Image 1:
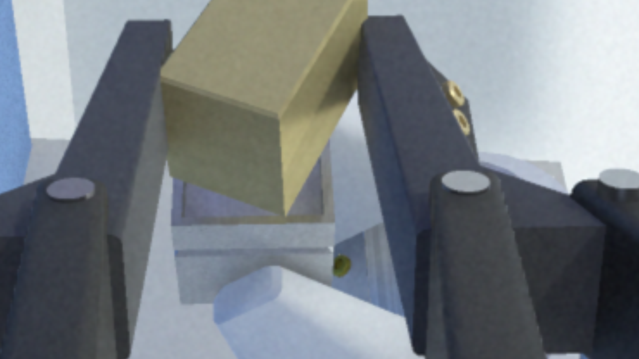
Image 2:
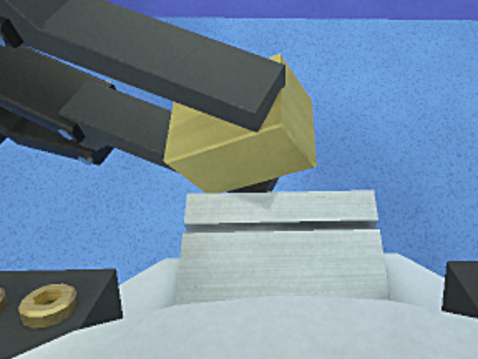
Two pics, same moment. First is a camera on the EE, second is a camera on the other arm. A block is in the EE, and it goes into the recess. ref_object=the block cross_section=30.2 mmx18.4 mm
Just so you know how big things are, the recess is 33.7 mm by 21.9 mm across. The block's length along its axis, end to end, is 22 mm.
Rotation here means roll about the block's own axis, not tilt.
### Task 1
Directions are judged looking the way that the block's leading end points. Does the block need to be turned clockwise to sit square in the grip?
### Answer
No
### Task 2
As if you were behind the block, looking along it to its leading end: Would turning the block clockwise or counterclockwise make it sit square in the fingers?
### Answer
Counterclockwise
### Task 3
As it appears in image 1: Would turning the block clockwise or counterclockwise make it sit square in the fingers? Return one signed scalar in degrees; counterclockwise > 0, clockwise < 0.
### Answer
+26
